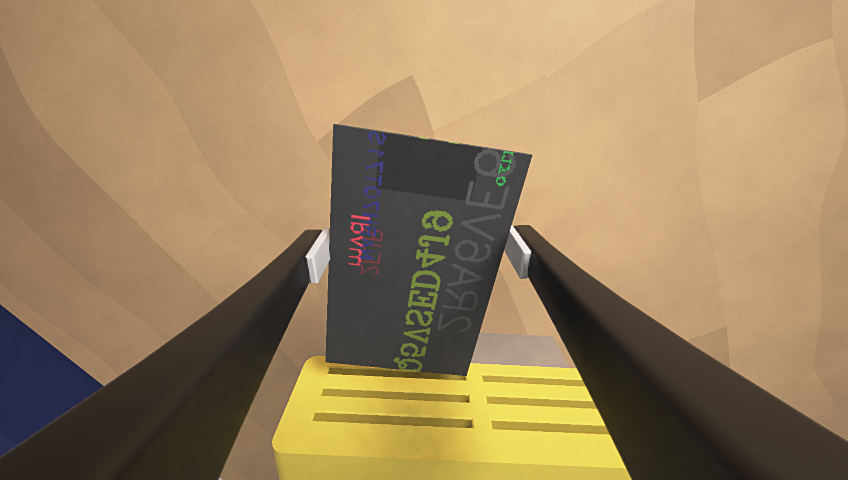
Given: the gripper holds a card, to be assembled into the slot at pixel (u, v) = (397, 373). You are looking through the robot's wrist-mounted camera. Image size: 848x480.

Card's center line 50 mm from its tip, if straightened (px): [401, 252]
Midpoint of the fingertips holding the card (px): [418, 237]
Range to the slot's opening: 14.7 cm
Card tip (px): [397, 368]
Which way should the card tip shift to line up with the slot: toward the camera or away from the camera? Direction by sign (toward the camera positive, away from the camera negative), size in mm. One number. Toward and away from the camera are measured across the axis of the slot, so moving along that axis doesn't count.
-6.5
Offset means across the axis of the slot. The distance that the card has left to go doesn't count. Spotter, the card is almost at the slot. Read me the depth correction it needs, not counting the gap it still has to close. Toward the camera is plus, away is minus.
-6.5 mm
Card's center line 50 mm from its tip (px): [416, 255]
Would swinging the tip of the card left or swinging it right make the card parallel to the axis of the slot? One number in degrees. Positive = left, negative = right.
-5
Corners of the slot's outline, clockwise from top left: [329, 366], [465, 373], [466, 379], [327, 373]
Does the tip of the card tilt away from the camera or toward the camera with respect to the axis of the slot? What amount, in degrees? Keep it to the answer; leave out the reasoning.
Away, 1 degree
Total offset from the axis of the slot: 6.5 mm
